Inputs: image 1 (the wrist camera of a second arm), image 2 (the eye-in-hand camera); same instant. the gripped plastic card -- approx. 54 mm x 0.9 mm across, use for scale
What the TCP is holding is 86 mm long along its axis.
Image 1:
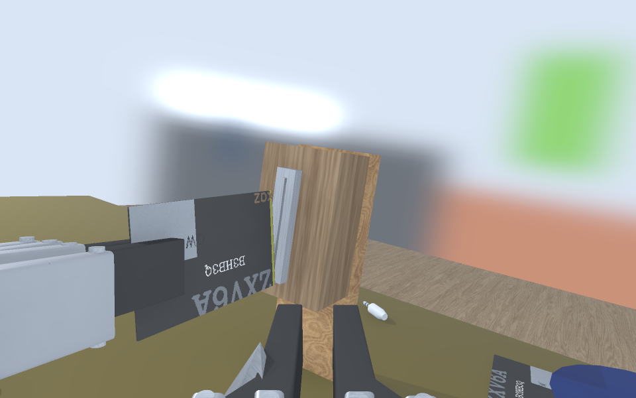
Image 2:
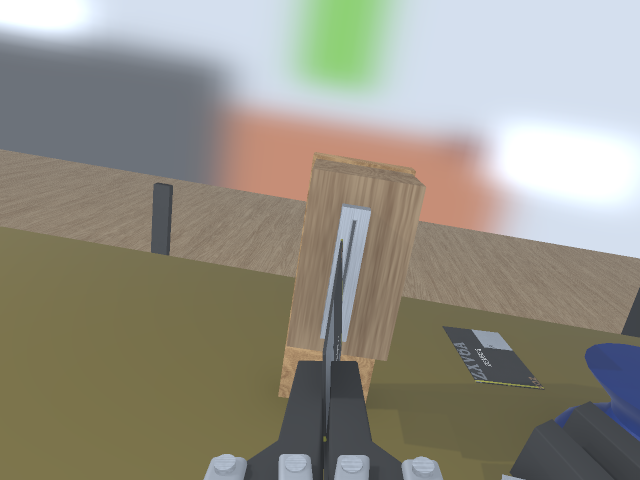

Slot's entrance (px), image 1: [278, 225]
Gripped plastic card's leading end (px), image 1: [273, 237]
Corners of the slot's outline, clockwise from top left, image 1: [283, 179], [286, 180], [273, 270], [271, 269]
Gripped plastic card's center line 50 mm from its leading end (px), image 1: [204, 256]
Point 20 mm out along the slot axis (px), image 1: [256, 228]
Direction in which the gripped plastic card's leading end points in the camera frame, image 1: [0.55, -0.09, 0.83]
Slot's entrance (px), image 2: [344, 277]
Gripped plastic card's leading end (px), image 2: [341, 294]
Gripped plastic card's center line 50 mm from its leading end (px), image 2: [333, 358]
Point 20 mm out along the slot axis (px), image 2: [345, 295]
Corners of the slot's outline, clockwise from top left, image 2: [352, 222], [355, 223], [336, 328], [333, 327]
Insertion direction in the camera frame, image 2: [0.02, -0.30, 0.95]
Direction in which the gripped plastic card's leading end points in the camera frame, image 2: [0.08, -0.36, 0.93]
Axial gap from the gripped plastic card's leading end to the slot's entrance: 3 mm
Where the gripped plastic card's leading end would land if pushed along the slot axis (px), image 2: [341, 291]
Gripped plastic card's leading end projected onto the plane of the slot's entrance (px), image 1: [276, 237]

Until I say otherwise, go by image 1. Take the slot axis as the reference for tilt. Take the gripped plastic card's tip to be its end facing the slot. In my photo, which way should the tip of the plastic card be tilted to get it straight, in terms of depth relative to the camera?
Away from the camera

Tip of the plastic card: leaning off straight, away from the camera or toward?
Toward

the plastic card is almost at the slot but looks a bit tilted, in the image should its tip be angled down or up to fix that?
its tip should be angled down.

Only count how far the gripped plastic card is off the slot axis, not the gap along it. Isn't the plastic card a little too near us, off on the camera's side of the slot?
No

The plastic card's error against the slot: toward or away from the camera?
Away

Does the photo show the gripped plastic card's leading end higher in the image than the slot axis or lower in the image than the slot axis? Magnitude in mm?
Lower, 6 mm

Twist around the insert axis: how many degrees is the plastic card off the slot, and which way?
9°, counterclockwise

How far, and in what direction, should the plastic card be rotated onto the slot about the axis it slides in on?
9 degrees clockwise
